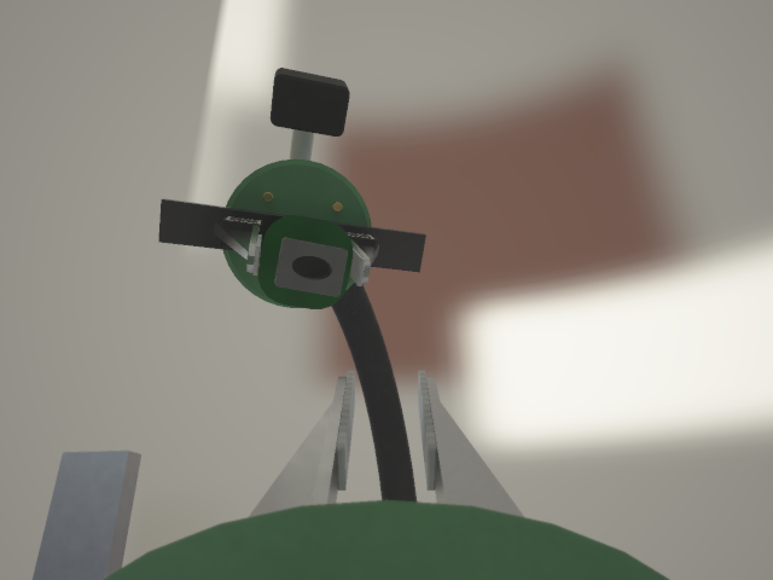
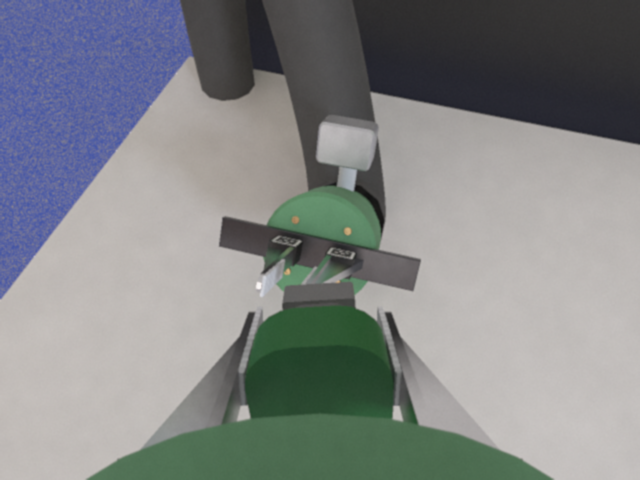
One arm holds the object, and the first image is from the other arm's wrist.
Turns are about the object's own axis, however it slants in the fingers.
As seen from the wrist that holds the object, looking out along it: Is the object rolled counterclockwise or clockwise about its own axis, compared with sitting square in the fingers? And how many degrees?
Counterclockwise, 4°
